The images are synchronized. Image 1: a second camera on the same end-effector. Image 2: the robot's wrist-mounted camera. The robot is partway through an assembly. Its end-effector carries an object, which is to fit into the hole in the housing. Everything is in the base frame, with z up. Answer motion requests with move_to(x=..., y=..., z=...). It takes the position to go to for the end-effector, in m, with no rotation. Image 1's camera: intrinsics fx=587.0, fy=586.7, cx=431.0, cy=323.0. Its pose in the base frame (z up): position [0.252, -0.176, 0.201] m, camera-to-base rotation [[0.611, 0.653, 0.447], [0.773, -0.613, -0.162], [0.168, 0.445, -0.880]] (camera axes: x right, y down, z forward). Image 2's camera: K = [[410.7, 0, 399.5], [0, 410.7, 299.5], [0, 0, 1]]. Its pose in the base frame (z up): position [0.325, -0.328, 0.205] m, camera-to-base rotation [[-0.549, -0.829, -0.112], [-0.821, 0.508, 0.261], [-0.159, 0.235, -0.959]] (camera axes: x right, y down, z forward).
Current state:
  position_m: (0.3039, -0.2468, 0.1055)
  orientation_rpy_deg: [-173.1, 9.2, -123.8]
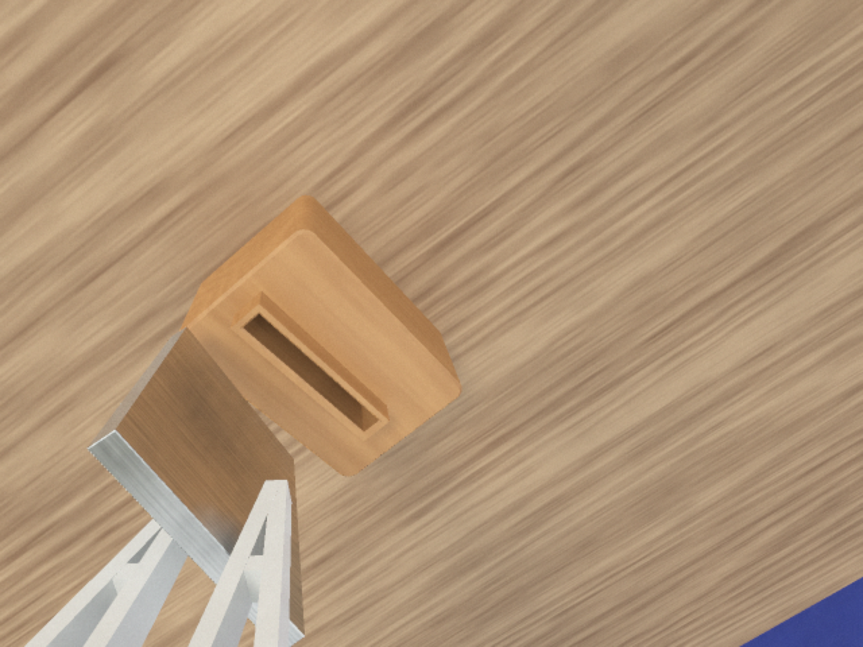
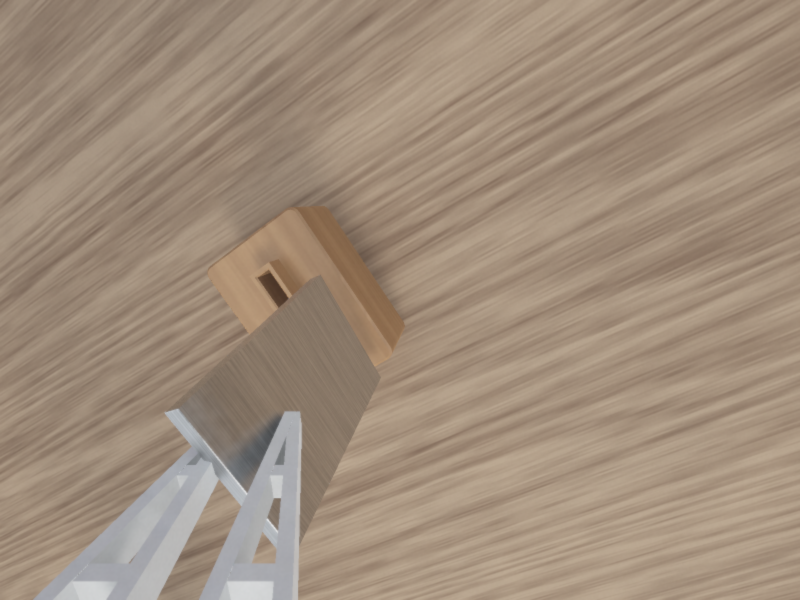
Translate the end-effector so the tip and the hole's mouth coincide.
move_to(x=0.3162, y=-0.2275, z=0.1007)
